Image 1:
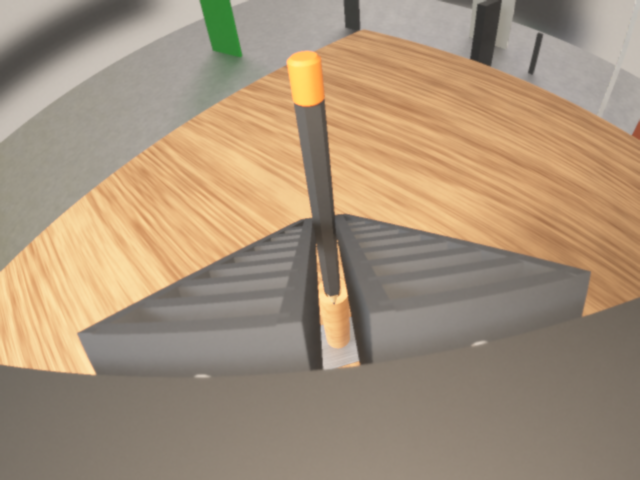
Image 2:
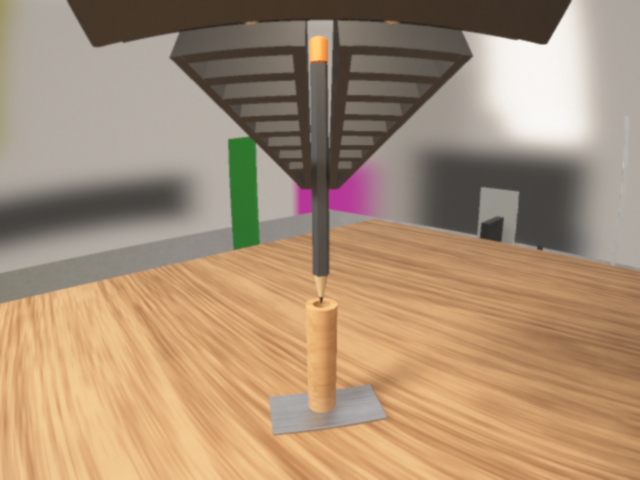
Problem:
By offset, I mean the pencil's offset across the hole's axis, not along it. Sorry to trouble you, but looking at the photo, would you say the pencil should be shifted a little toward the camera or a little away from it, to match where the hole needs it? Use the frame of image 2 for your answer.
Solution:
away
